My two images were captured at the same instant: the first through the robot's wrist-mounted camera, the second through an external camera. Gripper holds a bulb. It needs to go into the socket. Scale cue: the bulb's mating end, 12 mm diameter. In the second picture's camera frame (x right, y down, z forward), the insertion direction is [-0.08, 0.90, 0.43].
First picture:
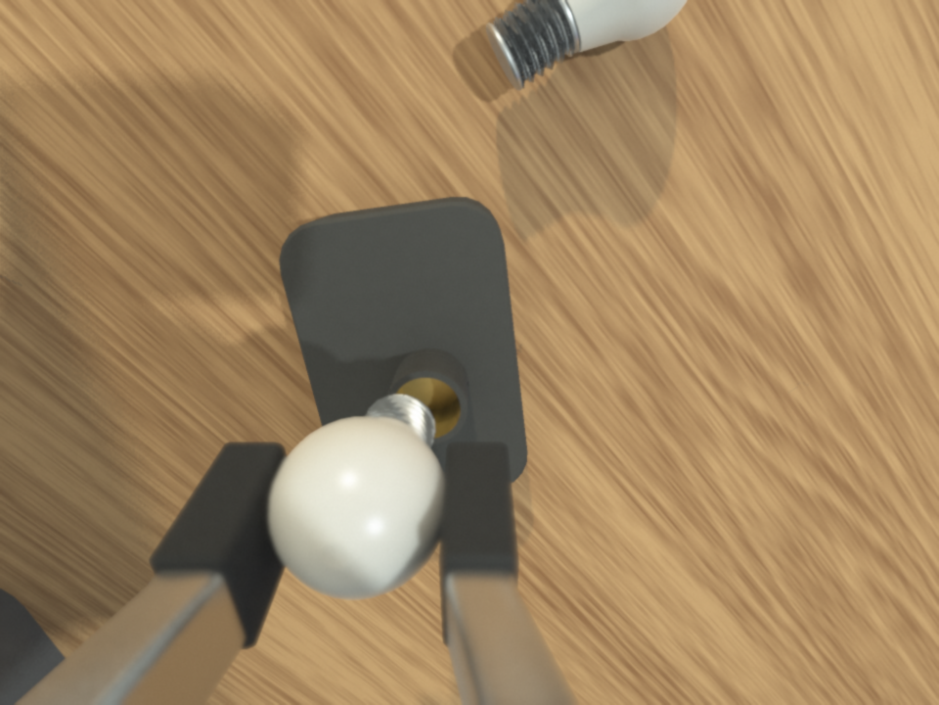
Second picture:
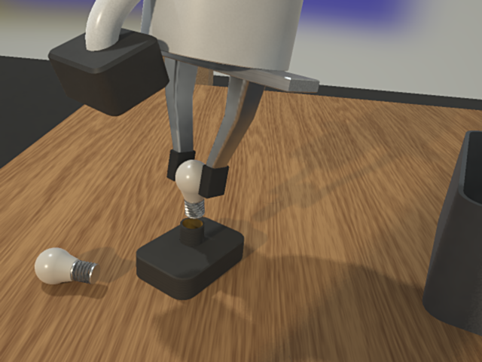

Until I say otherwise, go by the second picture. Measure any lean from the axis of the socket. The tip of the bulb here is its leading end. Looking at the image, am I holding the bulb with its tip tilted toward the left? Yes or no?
No

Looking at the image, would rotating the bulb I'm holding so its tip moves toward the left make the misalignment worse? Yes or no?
No

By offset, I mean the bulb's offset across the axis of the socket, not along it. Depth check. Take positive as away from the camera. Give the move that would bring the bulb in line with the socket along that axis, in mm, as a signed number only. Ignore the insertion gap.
+3.5

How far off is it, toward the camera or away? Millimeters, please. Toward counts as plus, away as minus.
+3.5 mm

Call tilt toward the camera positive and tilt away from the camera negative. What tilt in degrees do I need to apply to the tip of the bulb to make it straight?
+7°
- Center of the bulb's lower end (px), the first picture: (400, 427)
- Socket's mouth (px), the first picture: (426, 409)
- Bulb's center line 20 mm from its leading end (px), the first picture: (371, 484)
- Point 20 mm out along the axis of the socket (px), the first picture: (415, 471)
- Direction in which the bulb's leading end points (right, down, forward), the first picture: [0.05, -0.23, 0.97]
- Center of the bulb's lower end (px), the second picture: (195, 213)
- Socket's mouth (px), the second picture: (192, 223)
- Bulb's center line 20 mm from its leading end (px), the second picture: (193, 185)
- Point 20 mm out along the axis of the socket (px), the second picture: (193, 194)
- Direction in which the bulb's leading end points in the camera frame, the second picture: [-0.02, 0.84, 0.55]
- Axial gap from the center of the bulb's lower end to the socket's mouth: 9.3 mm
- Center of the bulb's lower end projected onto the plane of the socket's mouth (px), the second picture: (194, 226)
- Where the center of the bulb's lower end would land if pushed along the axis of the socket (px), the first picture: (407, 402)

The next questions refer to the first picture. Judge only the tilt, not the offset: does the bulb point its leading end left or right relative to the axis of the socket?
Right

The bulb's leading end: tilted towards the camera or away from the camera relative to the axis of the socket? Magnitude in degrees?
7° away
